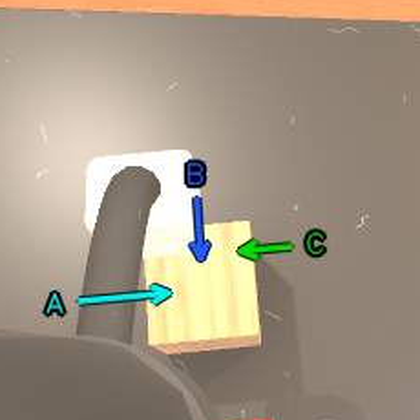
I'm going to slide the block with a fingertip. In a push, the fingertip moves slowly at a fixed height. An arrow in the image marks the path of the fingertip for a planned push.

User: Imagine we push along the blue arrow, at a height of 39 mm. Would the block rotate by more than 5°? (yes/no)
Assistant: no

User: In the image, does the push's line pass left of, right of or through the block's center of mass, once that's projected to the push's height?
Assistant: Through it

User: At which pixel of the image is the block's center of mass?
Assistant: (205, 291)

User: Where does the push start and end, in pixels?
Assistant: From (196, 199) to (200, 258)
